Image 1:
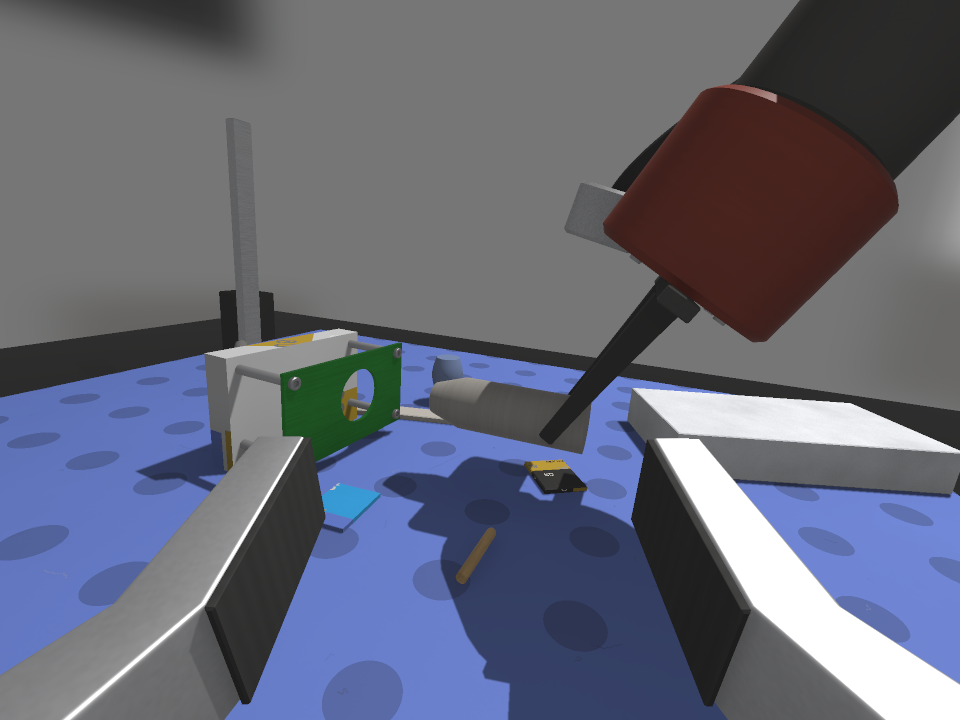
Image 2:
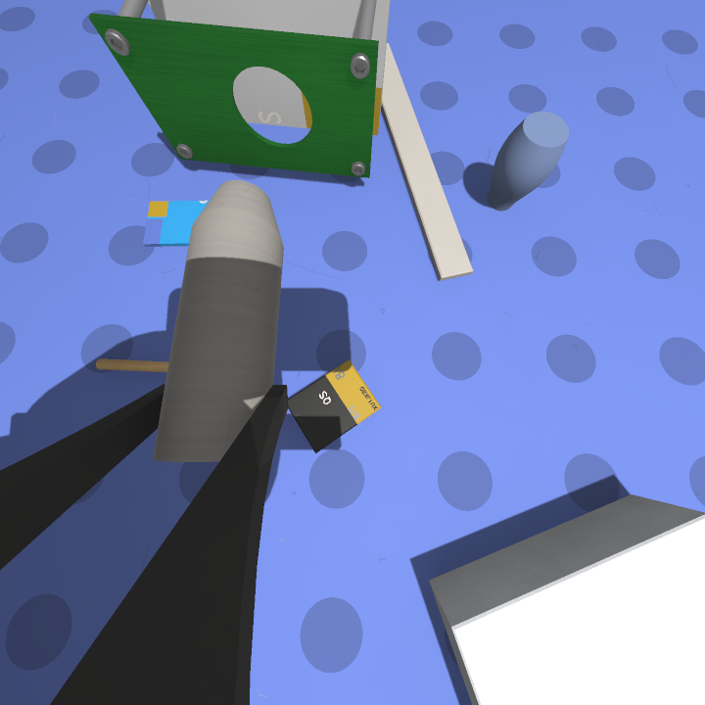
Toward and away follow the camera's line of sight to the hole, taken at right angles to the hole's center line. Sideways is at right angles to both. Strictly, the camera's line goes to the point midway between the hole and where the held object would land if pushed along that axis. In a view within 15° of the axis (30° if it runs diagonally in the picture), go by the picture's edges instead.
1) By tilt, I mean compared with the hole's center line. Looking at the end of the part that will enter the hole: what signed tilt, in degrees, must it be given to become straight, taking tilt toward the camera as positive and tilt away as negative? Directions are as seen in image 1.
-5°
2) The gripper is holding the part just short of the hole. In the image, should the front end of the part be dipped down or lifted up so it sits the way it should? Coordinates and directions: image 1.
up
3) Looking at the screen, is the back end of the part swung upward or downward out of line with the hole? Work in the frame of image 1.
upward
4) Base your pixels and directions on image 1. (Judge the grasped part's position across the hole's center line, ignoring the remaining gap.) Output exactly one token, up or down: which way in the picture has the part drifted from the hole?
up
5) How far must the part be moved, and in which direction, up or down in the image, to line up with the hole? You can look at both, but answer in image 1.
8.7 mm down
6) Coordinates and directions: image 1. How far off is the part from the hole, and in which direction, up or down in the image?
8.7 mm up
